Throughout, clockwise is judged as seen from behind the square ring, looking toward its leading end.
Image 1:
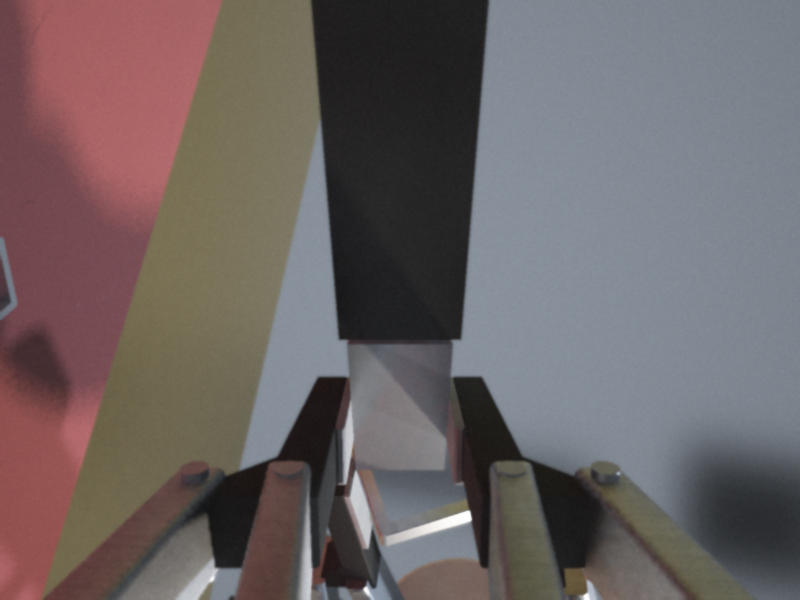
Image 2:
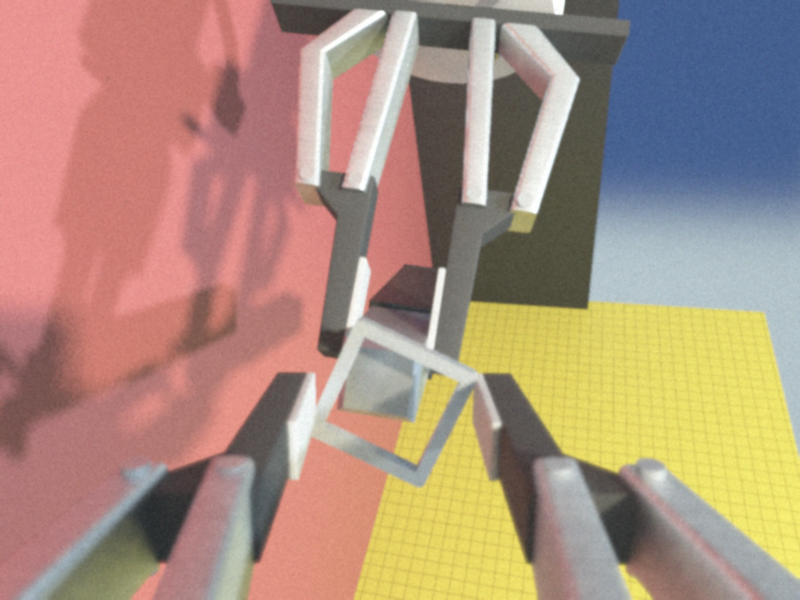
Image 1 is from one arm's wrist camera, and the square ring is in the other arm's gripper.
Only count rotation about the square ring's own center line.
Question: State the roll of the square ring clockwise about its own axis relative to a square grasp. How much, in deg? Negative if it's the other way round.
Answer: 24.3
